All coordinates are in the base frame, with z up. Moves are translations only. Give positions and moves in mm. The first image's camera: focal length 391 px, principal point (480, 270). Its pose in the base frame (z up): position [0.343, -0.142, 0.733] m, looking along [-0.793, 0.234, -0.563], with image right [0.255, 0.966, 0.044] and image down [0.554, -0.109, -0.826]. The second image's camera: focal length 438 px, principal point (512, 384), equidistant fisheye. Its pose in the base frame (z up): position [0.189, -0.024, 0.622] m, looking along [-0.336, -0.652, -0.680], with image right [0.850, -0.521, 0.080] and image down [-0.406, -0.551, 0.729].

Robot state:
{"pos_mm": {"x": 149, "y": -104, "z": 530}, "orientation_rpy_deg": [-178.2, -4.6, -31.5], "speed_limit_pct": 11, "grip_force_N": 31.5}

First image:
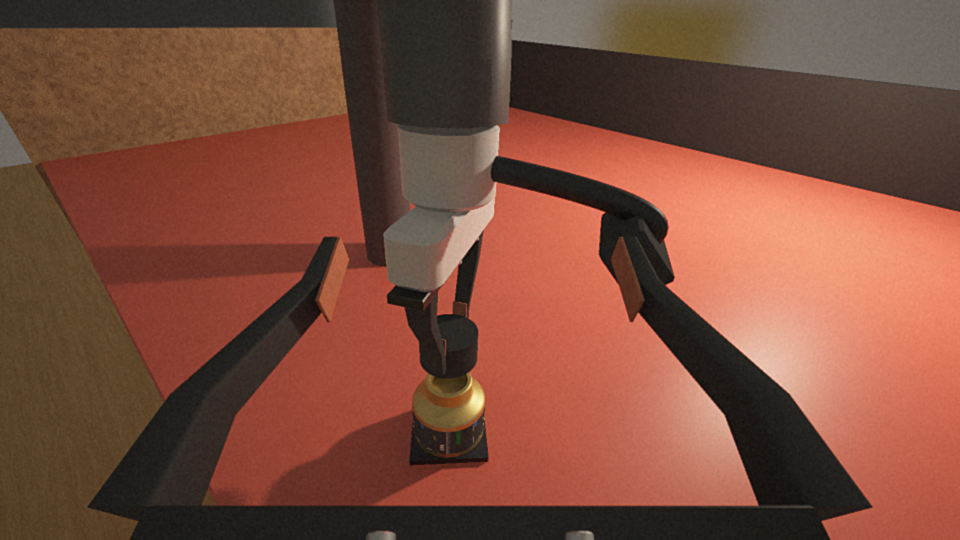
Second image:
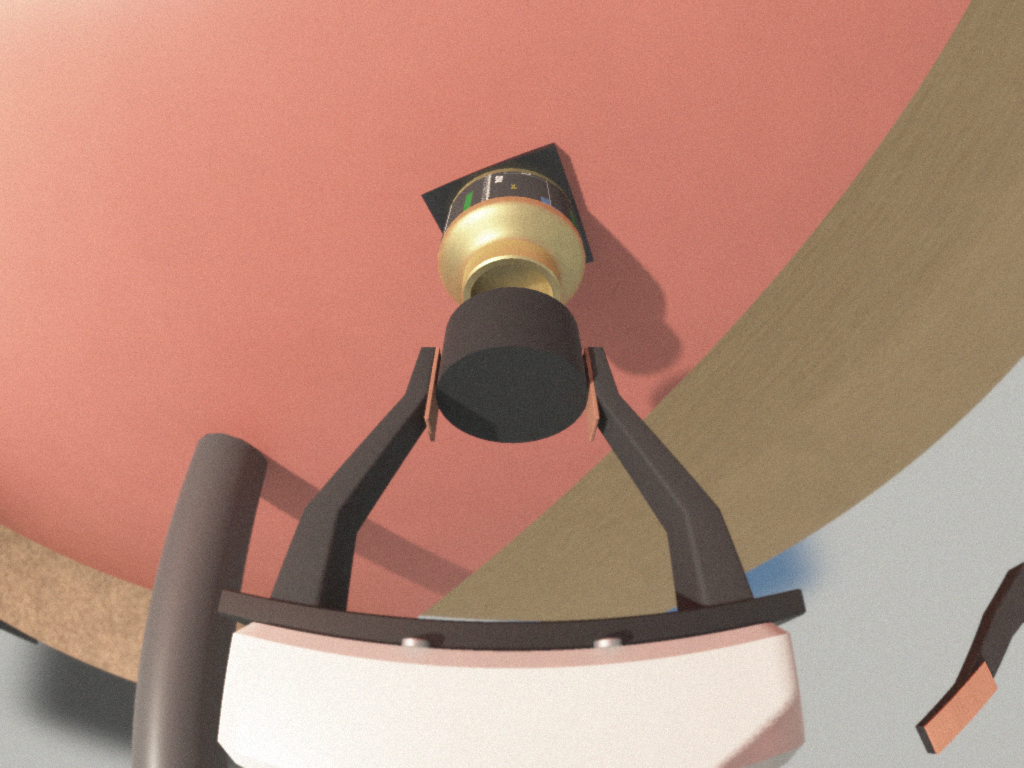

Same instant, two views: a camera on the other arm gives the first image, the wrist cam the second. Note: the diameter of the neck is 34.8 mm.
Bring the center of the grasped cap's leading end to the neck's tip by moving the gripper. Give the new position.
{"x": 151, "y": -104, "z": 509}
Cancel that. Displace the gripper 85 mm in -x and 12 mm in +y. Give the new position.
{"x": 64, "y": -92, "z": 530}
